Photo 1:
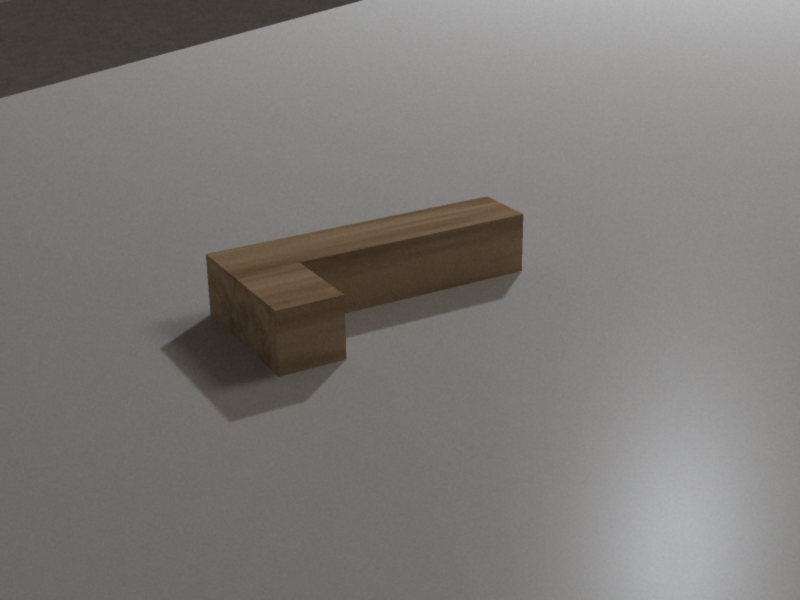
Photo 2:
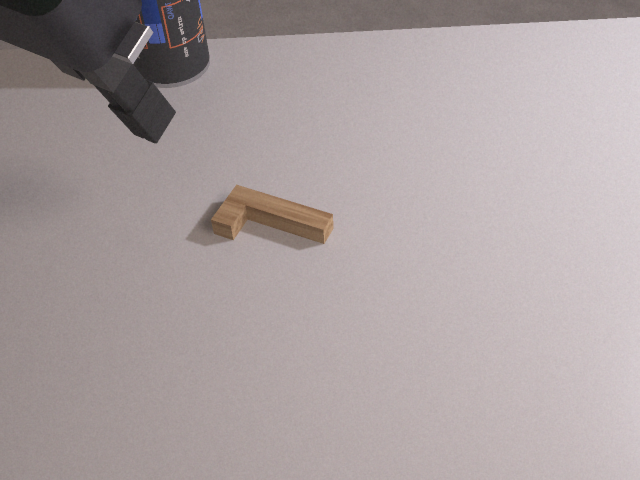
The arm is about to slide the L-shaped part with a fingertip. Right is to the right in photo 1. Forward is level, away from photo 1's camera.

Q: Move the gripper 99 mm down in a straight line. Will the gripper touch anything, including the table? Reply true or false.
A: false
